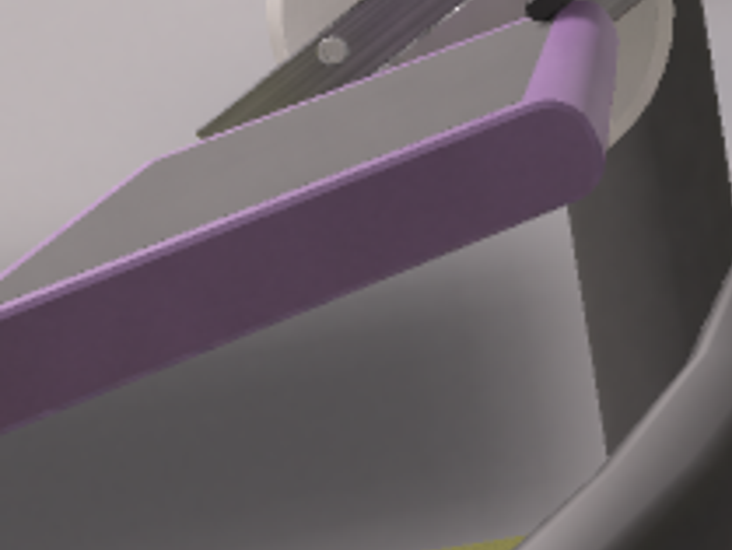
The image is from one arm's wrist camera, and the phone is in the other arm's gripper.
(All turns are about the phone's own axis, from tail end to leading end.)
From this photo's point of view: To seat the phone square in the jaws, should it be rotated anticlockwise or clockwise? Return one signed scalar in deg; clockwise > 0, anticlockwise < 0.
-18.5
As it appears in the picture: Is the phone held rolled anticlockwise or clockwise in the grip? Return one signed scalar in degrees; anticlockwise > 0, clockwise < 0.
-18.5
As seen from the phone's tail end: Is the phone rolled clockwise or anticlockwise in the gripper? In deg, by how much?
18.5° anticlockwise
